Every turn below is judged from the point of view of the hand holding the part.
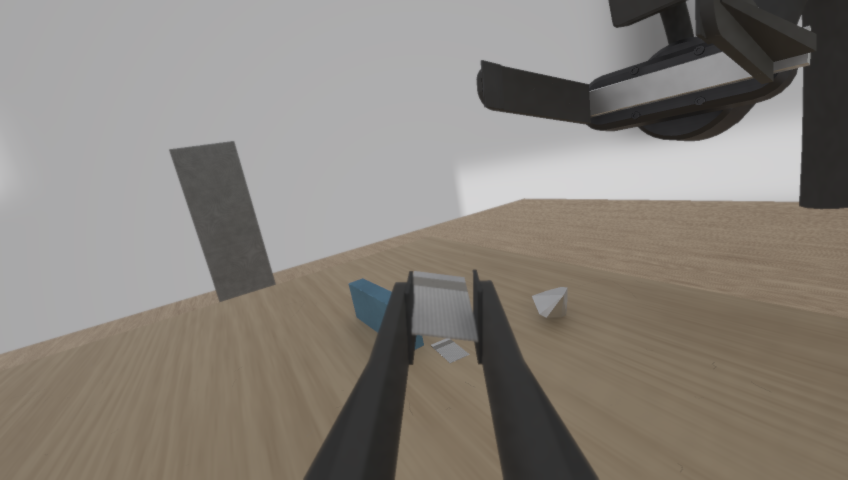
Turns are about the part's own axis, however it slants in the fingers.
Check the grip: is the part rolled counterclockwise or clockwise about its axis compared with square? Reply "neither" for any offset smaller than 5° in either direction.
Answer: clockwise
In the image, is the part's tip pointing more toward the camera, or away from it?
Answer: away
